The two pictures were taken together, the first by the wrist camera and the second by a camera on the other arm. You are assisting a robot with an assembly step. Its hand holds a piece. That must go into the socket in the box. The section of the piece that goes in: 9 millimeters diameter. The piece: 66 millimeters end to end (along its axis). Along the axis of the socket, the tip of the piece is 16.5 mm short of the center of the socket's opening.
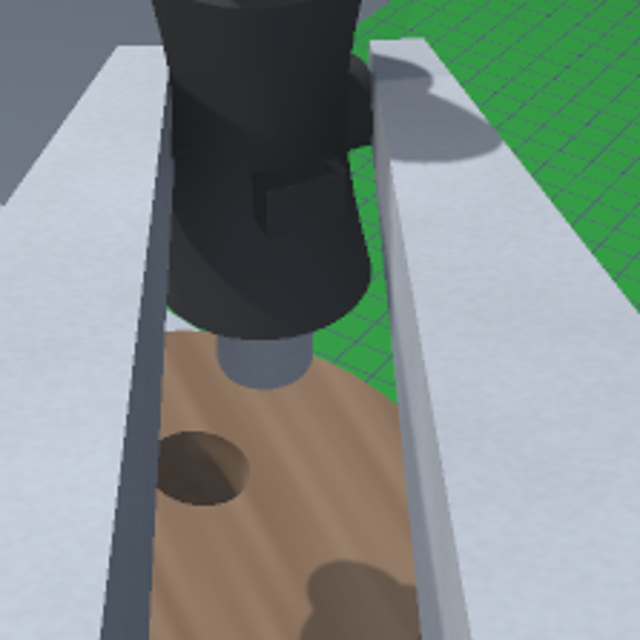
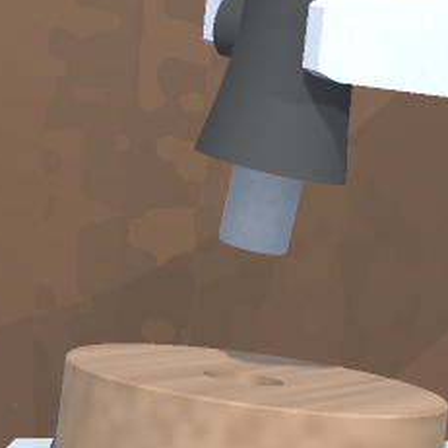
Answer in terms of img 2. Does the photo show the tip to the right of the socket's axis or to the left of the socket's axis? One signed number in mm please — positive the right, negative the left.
-1.1
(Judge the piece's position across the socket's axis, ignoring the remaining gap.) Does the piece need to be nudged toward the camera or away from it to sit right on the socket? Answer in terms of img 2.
Toward it
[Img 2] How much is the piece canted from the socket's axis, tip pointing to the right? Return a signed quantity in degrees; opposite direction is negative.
-5
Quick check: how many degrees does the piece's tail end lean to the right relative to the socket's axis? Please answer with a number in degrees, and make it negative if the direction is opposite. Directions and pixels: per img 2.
5
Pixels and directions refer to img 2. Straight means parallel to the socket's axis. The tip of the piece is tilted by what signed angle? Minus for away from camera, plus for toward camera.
-7°
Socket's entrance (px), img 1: (198, 467)
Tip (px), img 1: (265, 359)
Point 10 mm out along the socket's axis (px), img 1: (210, 390)
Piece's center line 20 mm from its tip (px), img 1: (261, 186)
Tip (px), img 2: (252, 245)
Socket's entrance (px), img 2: (243, 378)
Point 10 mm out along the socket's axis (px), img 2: (253, 299)
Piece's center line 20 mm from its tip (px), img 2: (287, 92)
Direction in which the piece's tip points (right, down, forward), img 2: [-0.22, 0.95, 0.20]
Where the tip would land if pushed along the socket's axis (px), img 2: (235, 371)
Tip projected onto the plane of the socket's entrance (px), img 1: (243, 488)
